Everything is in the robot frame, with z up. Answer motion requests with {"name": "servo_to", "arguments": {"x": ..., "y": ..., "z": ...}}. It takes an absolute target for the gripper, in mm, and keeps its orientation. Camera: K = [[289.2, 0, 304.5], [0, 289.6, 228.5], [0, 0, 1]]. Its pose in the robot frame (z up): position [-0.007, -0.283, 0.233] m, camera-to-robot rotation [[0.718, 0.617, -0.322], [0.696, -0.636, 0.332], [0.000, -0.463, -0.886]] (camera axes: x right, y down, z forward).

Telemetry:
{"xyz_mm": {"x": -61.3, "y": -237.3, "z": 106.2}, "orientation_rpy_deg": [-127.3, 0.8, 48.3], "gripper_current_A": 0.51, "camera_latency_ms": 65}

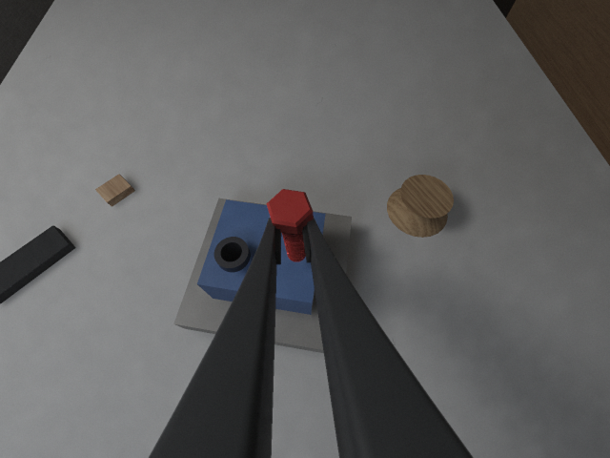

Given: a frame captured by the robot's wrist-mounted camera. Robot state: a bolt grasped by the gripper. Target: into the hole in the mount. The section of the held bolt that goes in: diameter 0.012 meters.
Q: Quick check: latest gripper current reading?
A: 0.51 A
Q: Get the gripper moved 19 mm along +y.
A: {"name": "servo_to", "arguments": {"x": -61.3, "y": -218.3, "z": 106.2}}
